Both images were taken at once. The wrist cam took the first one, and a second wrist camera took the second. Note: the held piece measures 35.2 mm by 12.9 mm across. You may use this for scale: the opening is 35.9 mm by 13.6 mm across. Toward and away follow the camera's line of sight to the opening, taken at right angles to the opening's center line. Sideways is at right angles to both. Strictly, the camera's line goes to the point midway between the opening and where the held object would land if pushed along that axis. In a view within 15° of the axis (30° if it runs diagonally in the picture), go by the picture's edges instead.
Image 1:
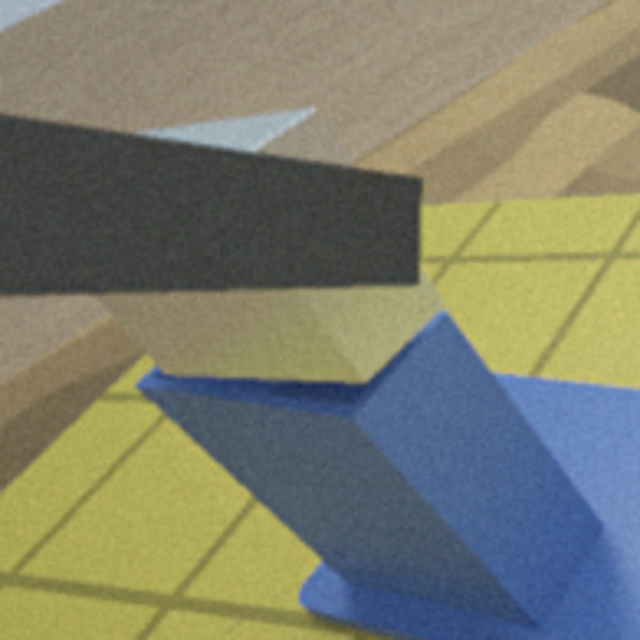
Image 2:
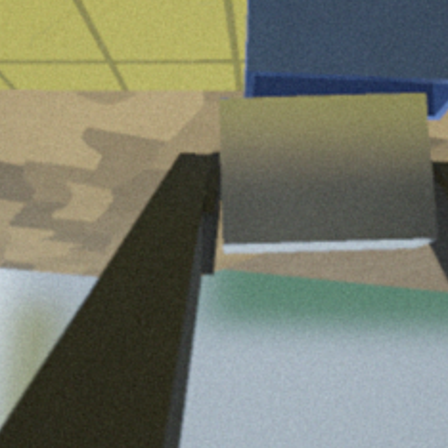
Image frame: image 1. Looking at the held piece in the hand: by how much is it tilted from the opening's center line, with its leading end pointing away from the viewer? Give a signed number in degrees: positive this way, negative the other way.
-5.6

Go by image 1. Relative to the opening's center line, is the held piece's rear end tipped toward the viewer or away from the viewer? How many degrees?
5.6° away

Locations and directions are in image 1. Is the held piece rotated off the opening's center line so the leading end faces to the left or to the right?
Left

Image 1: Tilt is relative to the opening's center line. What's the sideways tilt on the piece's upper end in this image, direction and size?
Right, 3.2°

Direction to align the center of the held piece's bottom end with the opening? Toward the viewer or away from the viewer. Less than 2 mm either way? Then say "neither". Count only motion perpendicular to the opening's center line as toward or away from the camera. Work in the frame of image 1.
Away

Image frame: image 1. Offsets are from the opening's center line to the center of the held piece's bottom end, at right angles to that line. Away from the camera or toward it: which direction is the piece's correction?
Away from the camera.

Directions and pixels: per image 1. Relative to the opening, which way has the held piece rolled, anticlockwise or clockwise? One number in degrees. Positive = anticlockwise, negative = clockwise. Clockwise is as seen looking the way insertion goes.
1.3

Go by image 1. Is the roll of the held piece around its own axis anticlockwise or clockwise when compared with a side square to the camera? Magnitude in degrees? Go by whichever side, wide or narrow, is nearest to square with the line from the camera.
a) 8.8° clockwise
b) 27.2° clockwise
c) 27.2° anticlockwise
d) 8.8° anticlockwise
c
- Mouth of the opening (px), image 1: (287, 349)
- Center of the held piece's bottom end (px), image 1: (302, 341)
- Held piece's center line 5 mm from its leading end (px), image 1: (276, 307)
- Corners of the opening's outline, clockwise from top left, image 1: (150, 377), (233, 301), (429, 319), (351, 406)
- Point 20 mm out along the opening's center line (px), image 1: (172, 221)
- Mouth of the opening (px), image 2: (350, 97)
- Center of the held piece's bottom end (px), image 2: (317, 108)
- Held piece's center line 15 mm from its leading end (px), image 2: (321, 189)
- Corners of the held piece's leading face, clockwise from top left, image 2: (219, 98), (425, 92), (404, 117), (220, 122)
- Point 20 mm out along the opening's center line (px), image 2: (351, 201)
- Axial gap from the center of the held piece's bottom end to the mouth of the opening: 2.9 mm
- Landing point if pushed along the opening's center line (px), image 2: (317, 93)
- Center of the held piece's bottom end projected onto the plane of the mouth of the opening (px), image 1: (317, 358)

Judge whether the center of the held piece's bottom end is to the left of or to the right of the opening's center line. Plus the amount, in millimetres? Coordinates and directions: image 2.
6.0 mm left

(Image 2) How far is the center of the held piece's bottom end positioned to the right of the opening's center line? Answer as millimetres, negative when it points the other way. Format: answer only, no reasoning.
-6.0
